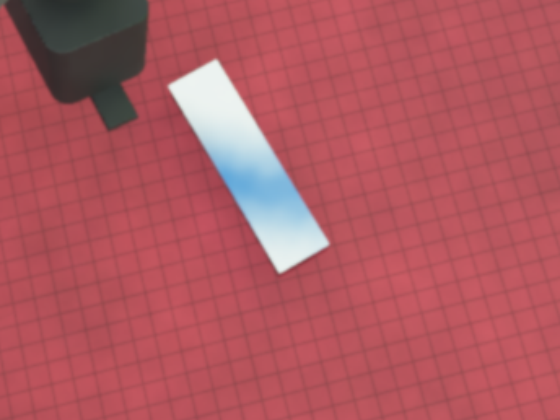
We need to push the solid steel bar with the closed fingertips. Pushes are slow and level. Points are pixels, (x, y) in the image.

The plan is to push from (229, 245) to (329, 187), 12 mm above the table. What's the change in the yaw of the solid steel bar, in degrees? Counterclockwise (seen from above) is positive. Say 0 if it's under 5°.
41
